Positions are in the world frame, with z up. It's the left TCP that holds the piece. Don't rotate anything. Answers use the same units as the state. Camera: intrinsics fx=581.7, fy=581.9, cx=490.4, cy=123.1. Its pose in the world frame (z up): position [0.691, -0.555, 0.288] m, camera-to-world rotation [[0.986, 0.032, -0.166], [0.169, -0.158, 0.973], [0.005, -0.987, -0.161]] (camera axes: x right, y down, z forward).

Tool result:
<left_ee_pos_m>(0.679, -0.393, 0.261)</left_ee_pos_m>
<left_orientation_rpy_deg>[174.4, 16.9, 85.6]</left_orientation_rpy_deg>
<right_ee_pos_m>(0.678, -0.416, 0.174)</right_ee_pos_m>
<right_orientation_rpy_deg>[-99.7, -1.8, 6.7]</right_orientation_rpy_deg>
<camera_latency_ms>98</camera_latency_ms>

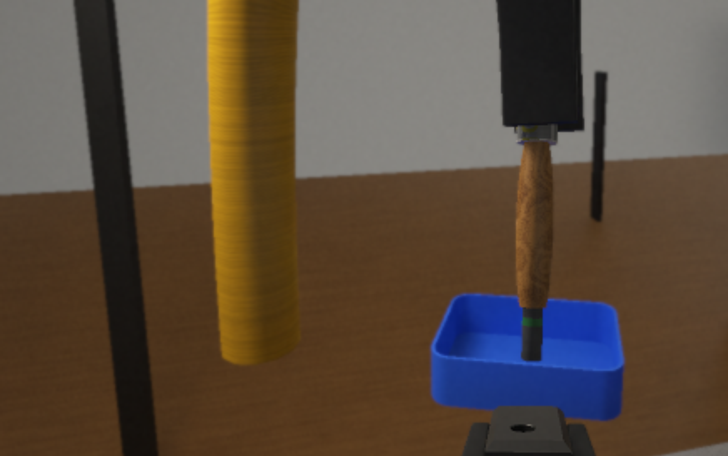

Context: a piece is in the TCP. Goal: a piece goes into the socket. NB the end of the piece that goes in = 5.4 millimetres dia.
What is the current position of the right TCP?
(0.678, -0.416, 0.174)
